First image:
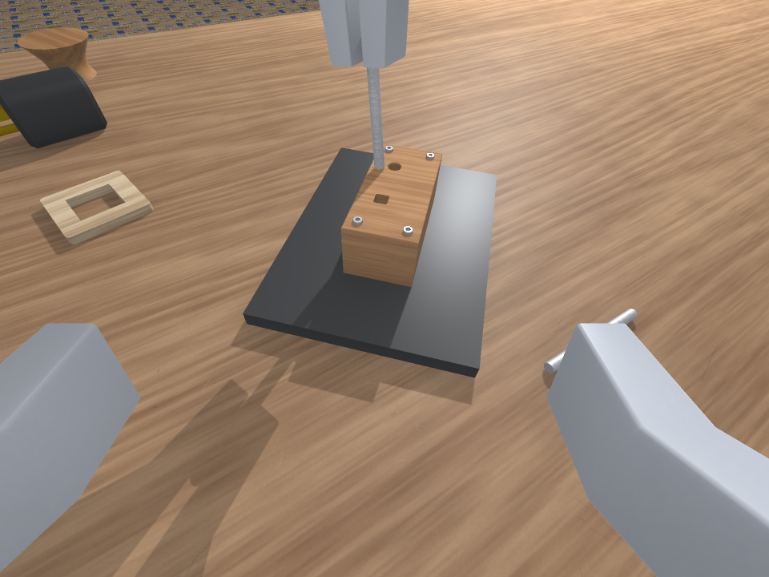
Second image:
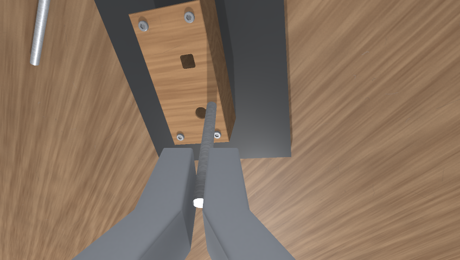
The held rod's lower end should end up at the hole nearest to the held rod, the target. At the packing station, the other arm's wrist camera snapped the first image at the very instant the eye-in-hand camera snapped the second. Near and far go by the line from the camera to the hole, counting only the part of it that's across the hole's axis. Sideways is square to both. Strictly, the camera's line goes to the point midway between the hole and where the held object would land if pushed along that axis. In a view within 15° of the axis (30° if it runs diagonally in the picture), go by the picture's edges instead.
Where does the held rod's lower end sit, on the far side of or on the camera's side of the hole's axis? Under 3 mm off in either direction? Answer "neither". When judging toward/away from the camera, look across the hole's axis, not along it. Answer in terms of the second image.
camera's side
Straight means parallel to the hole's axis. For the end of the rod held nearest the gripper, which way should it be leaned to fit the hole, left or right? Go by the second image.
left
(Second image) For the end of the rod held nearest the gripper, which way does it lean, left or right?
right
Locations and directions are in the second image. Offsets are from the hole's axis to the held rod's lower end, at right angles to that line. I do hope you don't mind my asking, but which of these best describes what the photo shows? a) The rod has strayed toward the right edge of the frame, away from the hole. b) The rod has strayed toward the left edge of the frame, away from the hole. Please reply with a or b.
a
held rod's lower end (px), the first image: (379, 167)
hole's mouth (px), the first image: (394, 166)
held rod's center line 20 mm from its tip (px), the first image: (376, 123)
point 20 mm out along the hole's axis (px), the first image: (397, 126)
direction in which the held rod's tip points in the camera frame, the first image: [0.06, 0.75, 0.66]
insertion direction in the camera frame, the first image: [-0.05, 0.64, 0.77]
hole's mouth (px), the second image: (201, 113)
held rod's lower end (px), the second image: (211, 105)
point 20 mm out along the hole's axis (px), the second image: (189, 134)
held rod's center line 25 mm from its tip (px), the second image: (208, 138)
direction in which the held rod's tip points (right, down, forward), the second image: [0.00, -0.61, 0.79]
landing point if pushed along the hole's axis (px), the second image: (212, 105)
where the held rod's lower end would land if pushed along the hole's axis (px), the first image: (379, 168)
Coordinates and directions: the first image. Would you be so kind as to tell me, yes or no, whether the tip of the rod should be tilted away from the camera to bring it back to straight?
Yes
